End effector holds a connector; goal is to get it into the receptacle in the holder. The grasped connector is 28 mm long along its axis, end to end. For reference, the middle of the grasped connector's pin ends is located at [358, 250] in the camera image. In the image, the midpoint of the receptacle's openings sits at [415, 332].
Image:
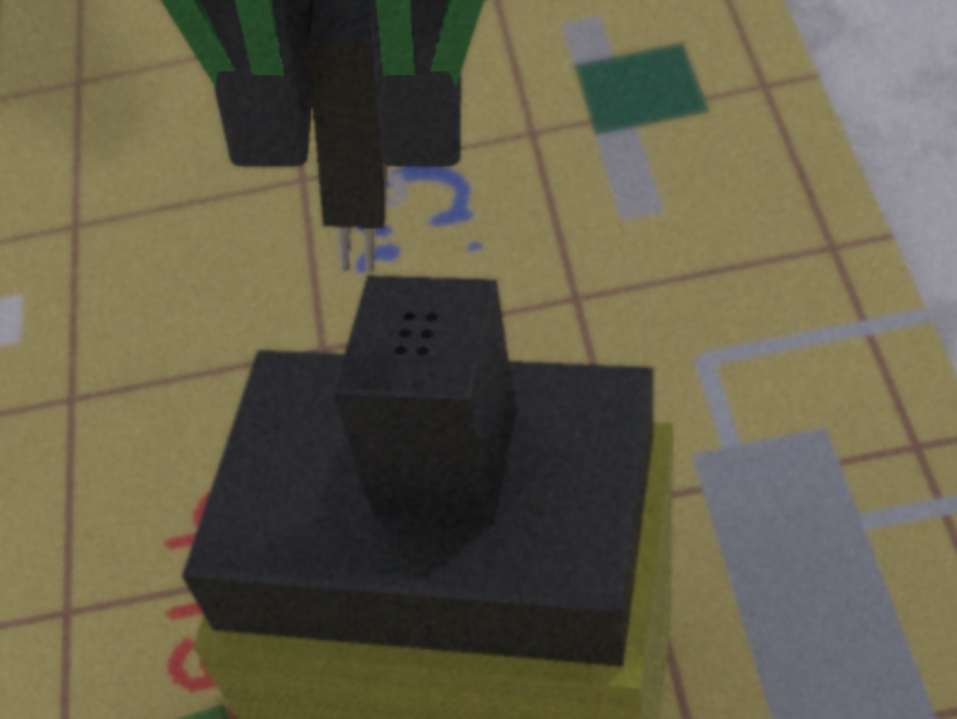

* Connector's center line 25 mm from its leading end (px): [347, 37]
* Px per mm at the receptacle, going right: 9.0
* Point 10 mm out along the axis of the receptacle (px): [400, 264]
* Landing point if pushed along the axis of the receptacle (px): [381, 334]
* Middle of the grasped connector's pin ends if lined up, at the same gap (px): [396, 247]

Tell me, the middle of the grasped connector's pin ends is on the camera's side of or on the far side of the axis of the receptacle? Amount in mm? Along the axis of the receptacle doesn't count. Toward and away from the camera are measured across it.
Far side, 1.0 mm

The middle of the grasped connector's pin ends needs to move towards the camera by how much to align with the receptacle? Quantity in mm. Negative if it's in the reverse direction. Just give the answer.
1.0

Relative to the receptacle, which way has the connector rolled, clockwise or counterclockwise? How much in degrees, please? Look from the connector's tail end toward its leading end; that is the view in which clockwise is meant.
Counterclockwise, 9 deg

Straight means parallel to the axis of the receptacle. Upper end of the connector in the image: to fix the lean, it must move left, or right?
left

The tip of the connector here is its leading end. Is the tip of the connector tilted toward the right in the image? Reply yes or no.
no

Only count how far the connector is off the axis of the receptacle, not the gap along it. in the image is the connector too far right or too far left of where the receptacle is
too far left

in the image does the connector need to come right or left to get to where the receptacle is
right
